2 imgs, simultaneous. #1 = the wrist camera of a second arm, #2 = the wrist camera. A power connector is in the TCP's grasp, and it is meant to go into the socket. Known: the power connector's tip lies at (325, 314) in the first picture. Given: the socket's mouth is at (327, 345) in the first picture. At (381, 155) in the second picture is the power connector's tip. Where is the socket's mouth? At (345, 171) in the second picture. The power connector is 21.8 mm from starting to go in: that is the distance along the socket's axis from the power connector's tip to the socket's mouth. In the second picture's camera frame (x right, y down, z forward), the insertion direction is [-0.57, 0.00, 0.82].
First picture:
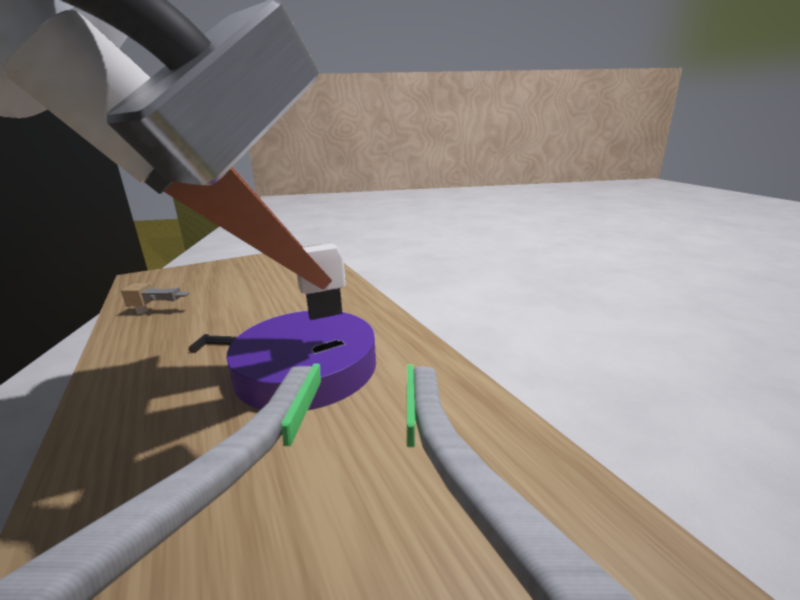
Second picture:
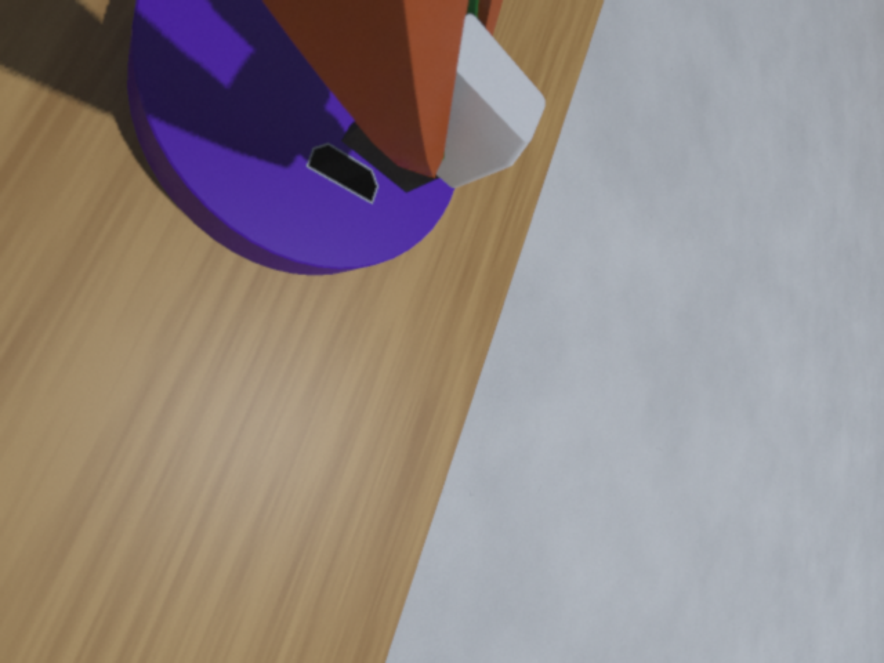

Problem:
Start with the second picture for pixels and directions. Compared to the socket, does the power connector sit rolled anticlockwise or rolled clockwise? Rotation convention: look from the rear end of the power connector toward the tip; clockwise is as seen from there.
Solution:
Clockwise
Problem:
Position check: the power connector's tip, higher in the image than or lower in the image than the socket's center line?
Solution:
Lower
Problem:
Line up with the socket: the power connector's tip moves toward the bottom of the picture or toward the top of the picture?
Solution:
Up
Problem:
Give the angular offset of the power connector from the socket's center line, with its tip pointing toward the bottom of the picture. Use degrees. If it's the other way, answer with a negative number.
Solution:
0.0
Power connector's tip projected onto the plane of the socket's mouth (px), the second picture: (341, 180)
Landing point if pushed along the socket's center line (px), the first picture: (329, 348)
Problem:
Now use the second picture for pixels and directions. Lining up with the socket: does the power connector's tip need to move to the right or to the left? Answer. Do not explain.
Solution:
Right
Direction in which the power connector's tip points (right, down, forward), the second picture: [-0.57, 0.00, 0.82]
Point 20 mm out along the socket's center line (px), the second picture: (382, 147)
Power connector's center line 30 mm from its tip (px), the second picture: (463, 104)
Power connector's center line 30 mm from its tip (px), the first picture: (319, 265)
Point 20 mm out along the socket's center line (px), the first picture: (324, 315)
